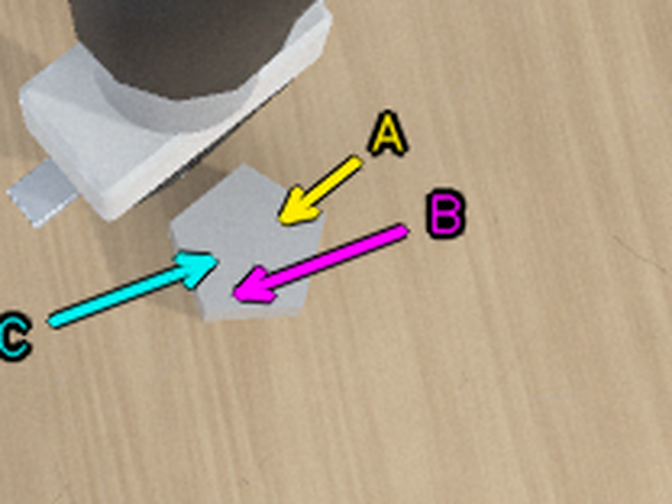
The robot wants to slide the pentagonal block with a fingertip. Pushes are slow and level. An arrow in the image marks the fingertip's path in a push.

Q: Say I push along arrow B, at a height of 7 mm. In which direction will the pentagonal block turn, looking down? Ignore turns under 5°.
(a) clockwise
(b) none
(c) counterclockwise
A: a
